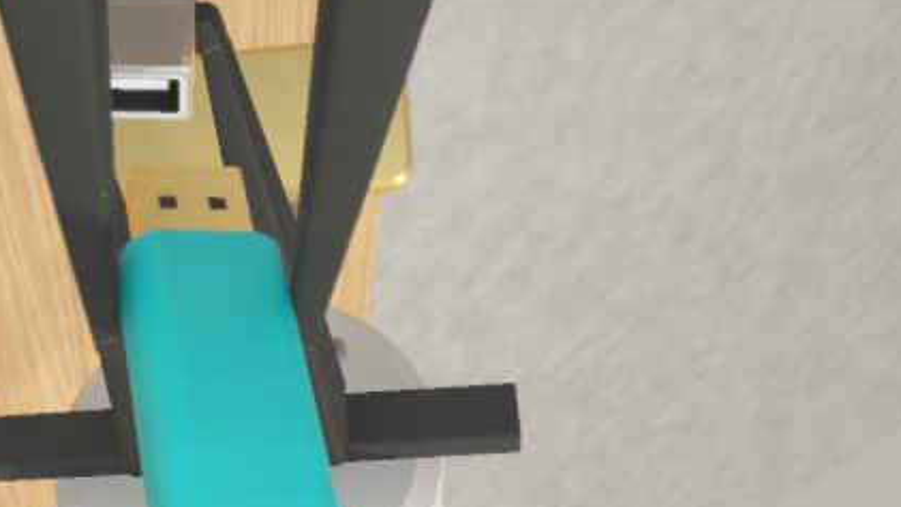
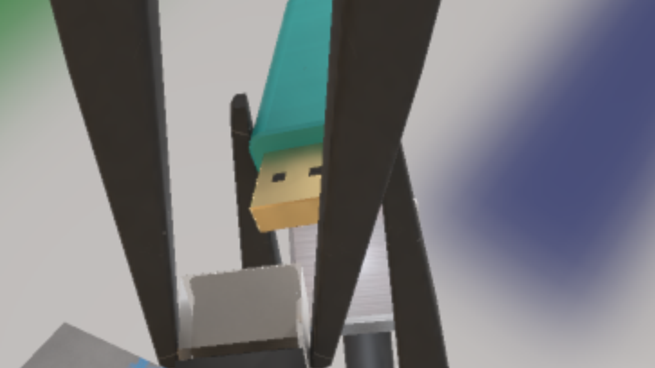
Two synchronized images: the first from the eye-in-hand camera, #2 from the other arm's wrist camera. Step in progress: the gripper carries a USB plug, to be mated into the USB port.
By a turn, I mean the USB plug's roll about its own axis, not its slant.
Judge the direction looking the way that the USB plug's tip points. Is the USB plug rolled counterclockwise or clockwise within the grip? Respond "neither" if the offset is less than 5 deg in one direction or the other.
clockwise
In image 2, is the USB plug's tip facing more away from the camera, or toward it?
toward
